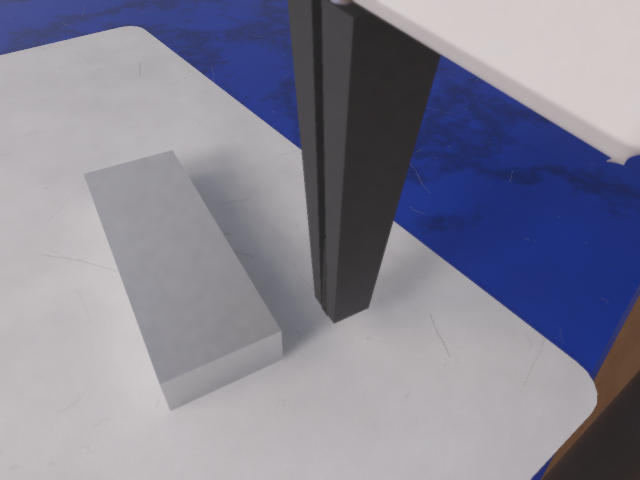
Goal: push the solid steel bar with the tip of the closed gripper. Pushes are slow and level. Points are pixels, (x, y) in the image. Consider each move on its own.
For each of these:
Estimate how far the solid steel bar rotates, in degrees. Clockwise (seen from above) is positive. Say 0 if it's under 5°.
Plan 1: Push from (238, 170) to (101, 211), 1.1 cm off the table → -37
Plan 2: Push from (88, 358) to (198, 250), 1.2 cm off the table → -23
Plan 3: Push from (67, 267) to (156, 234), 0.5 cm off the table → 22
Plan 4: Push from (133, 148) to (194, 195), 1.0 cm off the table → 11
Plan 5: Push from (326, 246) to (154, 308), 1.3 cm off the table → 34
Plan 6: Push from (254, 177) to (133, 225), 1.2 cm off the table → -29
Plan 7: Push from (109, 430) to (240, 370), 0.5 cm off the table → -23
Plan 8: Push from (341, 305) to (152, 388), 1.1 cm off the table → 36
